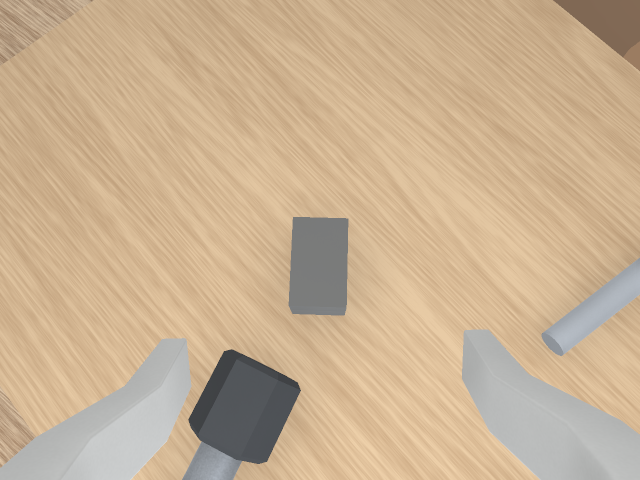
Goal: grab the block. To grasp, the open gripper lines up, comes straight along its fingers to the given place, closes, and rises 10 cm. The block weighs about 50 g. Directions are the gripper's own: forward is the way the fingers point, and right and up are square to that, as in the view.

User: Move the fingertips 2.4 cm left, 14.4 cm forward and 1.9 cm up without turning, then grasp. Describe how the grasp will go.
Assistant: It's held firmly, and lifts cleanly.
